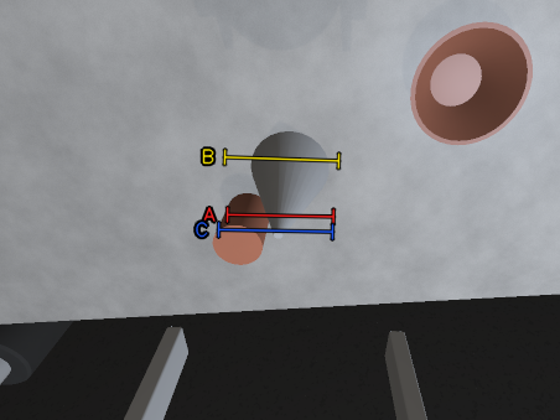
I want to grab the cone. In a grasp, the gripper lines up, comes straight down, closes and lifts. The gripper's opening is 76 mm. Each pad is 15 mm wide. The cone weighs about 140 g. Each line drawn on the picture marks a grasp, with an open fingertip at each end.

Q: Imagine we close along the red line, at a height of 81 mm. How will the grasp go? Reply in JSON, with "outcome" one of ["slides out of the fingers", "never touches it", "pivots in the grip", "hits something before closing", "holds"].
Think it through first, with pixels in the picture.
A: Open fingertips: (227, 214) and (333, 216)
Way in: clear.
The fingers overlap it by 23 mm from their tips.
Width at the pads: 18 mm
Once gripped, the pads press on it about 20° from head-on.
Weight: about 140 g
Center of mass: (287, 183), 1 mm horizontally from the middle of where it's gripped
The pads can hold that.
Answer: {"outcome": "holds"}
